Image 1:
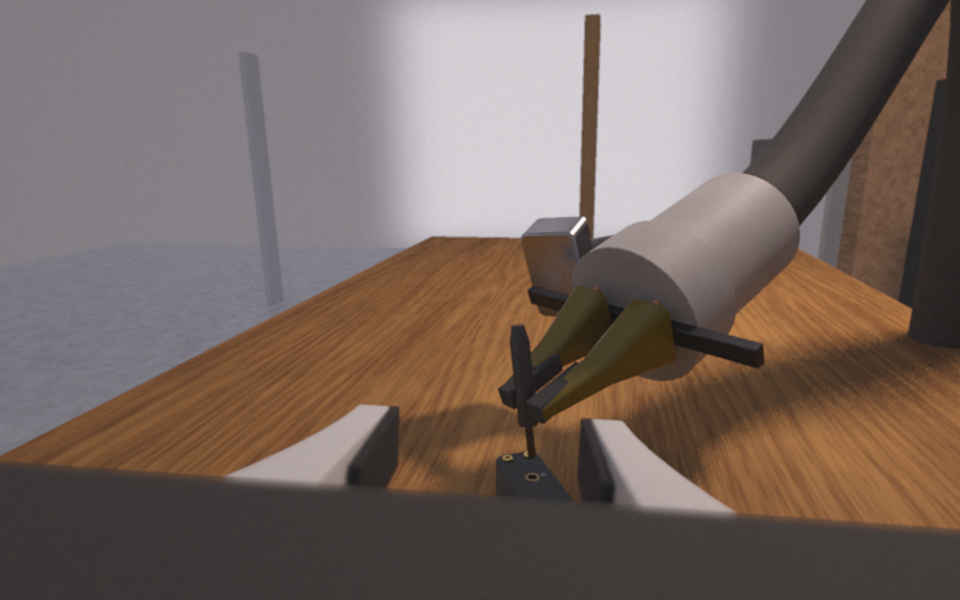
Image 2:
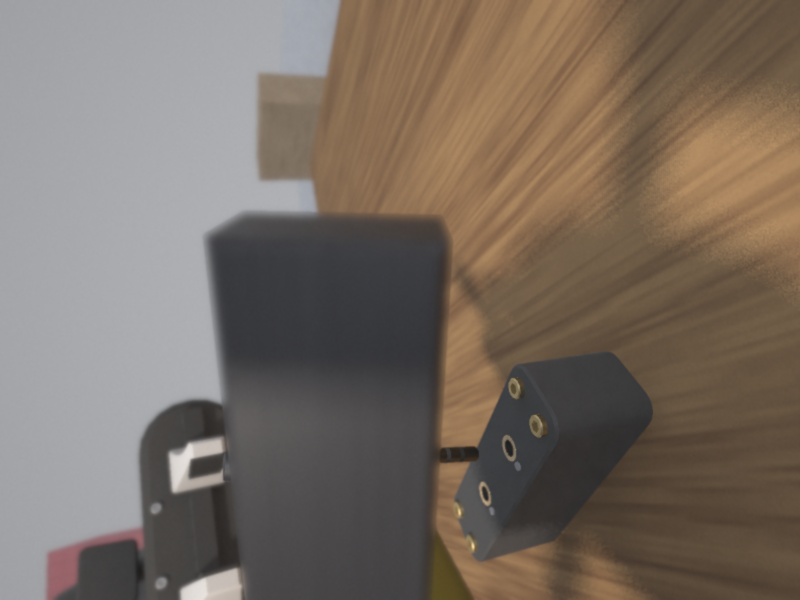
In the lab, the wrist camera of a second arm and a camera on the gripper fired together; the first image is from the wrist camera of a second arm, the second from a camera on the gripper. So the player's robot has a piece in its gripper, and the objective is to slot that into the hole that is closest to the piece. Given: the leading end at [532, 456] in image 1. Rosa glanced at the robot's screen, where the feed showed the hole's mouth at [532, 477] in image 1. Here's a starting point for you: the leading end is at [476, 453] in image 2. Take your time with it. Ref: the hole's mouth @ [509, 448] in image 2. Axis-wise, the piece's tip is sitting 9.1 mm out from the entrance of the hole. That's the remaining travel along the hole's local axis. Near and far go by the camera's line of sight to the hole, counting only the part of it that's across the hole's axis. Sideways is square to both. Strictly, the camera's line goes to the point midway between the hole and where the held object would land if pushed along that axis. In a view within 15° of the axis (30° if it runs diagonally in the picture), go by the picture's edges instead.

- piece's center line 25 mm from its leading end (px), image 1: [525, 398]
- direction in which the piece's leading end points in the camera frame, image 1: [0.11, 0.99, 0.10]
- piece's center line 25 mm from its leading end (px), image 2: [376, 458]
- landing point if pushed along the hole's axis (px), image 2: [510, 446]
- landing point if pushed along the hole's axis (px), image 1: [531, 476]
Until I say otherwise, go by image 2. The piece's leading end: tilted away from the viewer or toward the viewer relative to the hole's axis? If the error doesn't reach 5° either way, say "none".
away
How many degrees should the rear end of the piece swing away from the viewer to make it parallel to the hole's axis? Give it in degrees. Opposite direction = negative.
7.9
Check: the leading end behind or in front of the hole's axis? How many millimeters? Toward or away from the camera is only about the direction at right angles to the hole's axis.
1 mm in front
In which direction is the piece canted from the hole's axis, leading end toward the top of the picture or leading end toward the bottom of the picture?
down
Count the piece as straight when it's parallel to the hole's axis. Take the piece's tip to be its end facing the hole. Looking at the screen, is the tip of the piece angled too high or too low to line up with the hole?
Too low
